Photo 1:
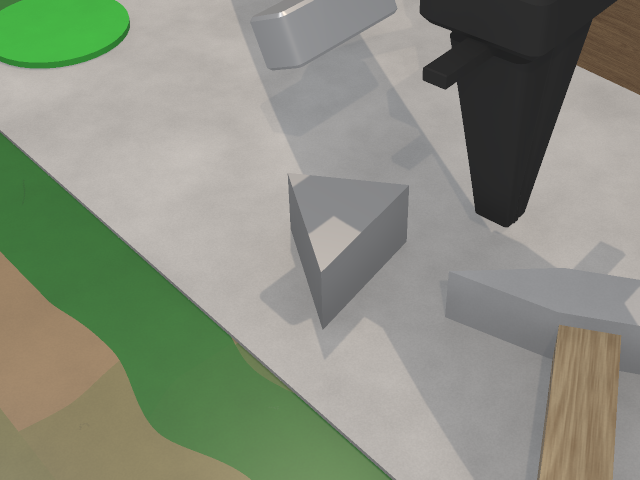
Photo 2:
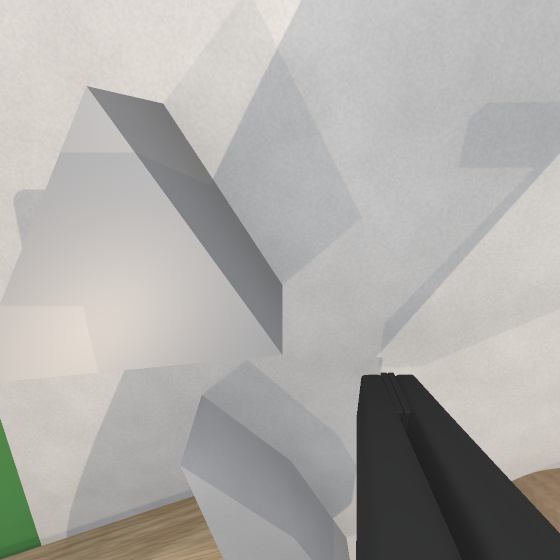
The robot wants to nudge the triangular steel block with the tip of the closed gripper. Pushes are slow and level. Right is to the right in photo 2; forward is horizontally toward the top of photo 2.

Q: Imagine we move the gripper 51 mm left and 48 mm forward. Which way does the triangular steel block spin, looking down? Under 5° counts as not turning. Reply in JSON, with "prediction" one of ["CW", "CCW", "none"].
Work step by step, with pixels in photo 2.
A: The push goes from (383, 394) to (191, 236).
In photo 2, it goes mostly left.
The center of mass is at (145, 265). Projected to the push's height, it's at (150, 259).
The push's line passes above the center of mass.
Pushing left, above the center of mass, turns it counterclockwise.
Answer: {"prediction": "CCW"}
